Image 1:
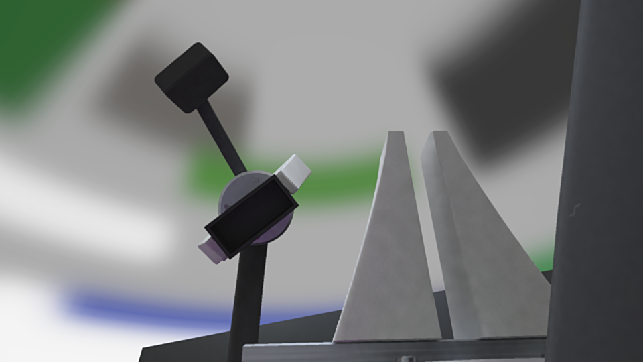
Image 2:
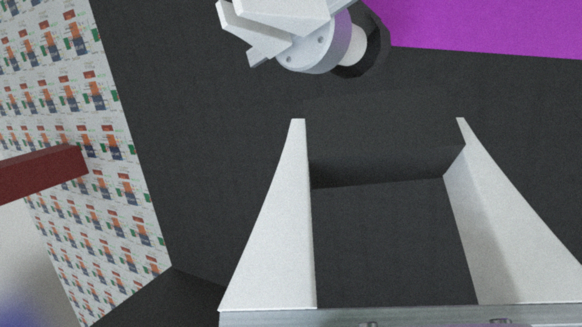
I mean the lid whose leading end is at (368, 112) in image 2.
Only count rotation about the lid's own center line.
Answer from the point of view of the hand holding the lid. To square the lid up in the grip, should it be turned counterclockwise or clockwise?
clockwise
